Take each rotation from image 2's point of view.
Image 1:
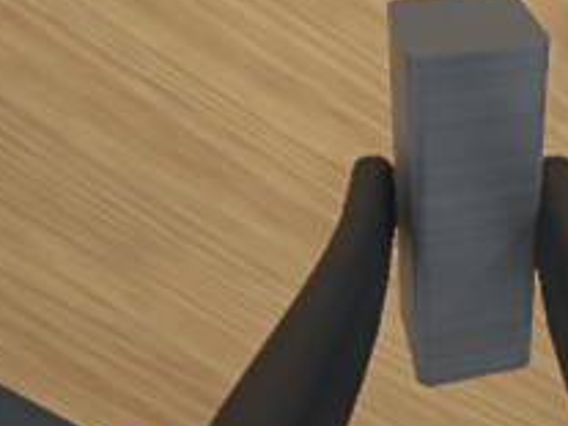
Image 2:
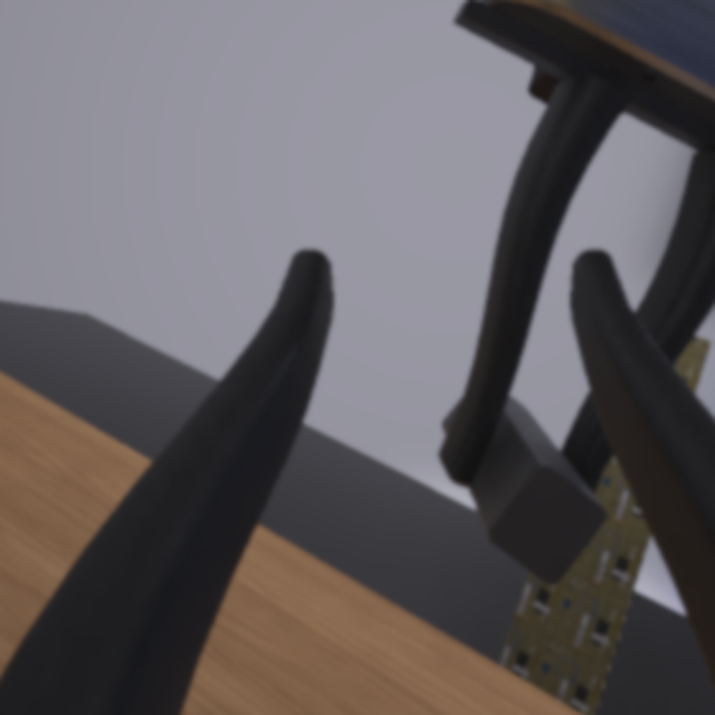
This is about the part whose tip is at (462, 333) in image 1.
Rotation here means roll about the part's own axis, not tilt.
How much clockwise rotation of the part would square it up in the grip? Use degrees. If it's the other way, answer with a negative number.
-14
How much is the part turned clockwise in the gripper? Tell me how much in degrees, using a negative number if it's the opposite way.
+14
